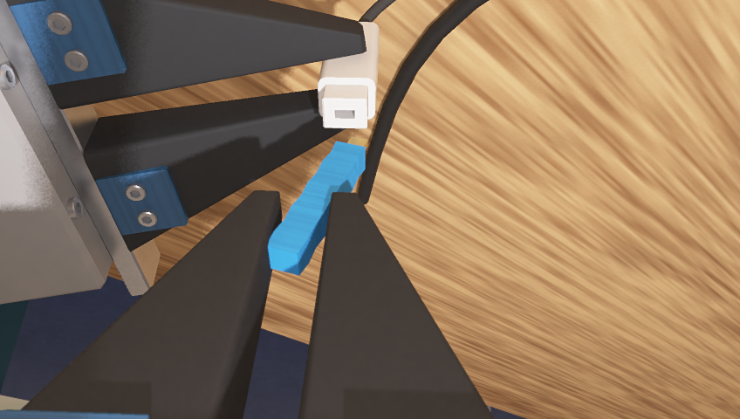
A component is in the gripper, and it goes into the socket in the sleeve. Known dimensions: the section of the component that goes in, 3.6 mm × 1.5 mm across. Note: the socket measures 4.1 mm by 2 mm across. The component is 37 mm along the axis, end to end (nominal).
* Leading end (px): (359,141)
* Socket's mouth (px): (344,114)
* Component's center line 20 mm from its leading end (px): (322,199)
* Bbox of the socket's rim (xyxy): [334, 110, 354, 119]
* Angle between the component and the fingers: 17°
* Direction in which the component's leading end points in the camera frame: [0.33, -0.61, 0.72]
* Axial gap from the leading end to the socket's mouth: 4.5 mm
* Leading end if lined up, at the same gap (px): (343,126)
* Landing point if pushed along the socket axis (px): (361,129)
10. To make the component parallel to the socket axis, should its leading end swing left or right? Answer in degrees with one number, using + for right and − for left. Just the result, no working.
-17
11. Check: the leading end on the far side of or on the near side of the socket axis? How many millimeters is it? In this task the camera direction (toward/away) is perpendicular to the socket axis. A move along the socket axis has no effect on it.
Far side, 3.1 mm
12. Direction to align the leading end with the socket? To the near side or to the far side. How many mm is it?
Near side, 3.1 mm
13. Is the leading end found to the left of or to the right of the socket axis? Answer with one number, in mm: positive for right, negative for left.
3.7
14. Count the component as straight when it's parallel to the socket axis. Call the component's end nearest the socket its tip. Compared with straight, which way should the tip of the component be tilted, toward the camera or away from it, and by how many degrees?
Away from the camera, 3°
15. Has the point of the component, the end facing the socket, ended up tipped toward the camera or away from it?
Toward the camera
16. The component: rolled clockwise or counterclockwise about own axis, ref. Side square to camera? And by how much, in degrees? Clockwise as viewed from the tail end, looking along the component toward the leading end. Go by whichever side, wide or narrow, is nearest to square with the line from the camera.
Counterclockwise, 28°
